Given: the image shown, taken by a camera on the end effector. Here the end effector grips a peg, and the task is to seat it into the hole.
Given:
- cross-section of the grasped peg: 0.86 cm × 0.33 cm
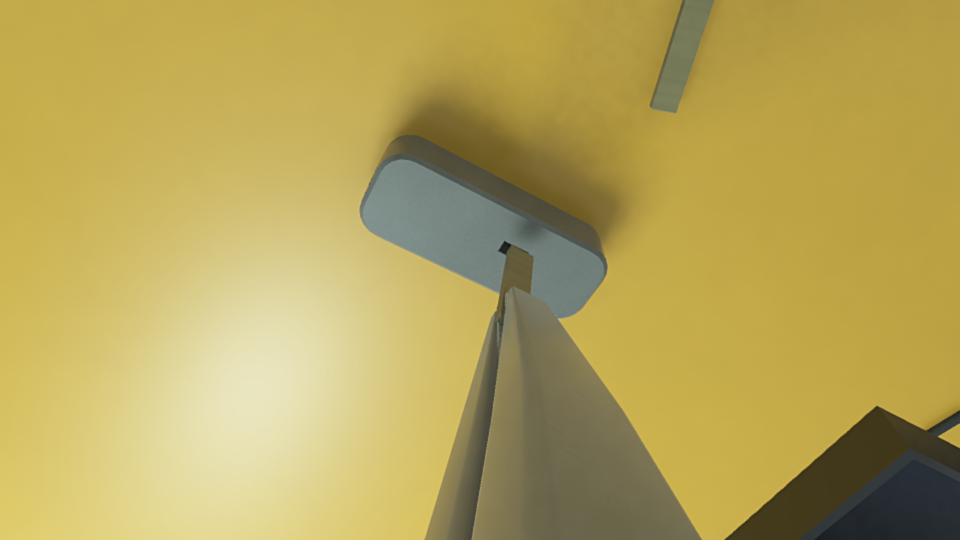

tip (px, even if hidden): (520,253)
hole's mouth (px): (513,252)
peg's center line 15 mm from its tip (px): (517,274)
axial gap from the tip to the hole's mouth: 5 mm
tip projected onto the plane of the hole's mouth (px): (519,246)
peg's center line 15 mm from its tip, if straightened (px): (522,276)
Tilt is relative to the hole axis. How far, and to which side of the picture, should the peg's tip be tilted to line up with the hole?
5° to the left
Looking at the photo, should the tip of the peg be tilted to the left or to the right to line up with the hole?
To the left.
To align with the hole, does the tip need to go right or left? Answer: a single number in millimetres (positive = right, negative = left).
-2
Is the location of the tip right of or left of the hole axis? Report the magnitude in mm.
2 mm right
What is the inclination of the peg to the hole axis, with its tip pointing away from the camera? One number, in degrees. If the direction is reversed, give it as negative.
3
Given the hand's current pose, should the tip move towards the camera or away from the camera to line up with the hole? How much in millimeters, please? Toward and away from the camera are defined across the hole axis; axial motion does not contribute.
2 mm away
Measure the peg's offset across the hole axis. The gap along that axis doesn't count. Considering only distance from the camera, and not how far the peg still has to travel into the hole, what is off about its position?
It is too close to the camera
